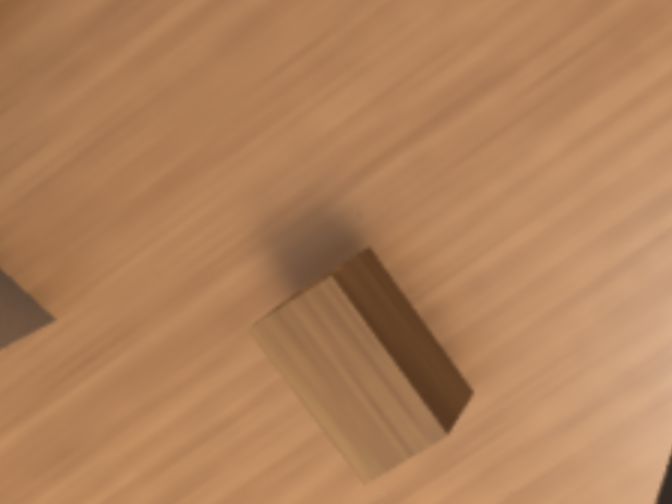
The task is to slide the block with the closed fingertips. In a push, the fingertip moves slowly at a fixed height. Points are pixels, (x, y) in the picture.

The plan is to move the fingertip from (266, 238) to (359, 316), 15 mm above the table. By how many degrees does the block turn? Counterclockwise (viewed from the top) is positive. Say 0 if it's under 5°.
-21
